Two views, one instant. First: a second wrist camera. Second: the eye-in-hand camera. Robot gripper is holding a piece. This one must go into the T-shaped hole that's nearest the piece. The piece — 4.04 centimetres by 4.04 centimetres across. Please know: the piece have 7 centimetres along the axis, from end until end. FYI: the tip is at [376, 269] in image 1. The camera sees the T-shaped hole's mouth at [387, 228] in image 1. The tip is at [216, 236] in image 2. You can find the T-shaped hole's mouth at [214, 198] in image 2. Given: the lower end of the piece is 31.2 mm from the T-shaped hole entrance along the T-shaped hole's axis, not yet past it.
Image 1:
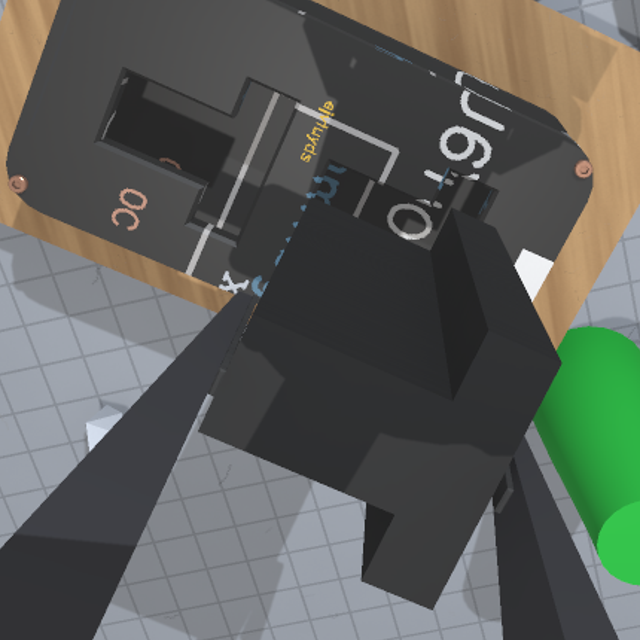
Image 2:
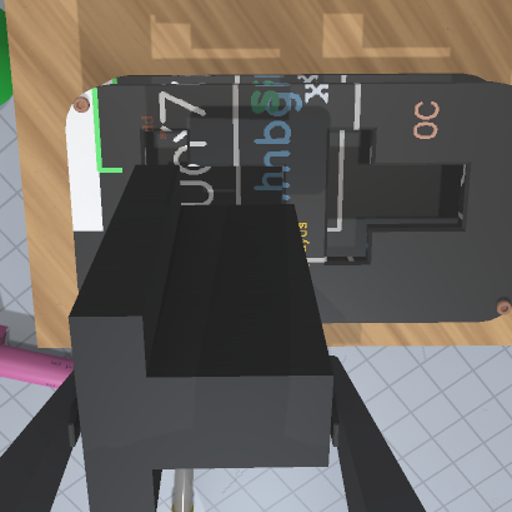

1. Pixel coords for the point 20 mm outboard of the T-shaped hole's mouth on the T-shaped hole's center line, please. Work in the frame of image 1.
[384, 258]
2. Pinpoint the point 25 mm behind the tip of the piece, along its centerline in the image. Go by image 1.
[372, 310]
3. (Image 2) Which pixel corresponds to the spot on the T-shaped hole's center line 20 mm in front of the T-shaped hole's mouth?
[210, 218]
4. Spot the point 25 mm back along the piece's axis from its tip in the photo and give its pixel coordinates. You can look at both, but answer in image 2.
[214, 284]
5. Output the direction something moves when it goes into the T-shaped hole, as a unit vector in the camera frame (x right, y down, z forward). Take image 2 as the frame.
[0.00, -0.24, 0.97]
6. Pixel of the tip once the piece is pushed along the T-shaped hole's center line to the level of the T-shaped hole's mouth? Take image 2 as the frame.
[221, 203]
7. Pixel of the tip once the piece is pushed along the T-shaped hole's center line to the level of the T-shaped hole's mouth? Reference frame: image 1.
[382, 220]
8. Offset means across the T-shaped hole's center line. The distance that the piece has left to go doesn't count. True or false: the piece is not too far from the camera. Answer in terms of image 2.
False
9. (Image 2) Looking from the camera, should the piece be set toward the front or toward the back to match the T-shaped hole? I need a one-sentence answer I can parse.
It should be set toward the front.
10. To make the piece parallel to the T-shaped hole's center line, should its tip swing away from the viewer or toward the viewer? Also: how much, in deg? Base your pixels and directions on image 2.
6° away
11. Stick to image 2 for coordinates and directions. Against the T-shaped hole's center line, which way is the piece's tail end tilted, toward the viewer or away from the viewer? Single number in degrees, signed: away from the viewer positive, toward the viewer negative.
6
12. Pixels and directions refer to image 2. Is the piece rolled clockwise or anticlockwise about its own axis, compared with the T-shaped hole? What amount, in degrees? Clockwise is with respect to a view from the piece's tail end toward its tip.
0°
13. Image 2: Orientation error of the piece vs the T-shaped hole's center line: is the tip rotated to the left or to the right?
left
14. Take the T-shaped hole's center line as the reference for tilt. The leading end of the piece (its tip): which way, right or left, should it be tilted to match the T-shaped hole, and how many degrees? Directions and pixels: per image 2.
Right, 2°
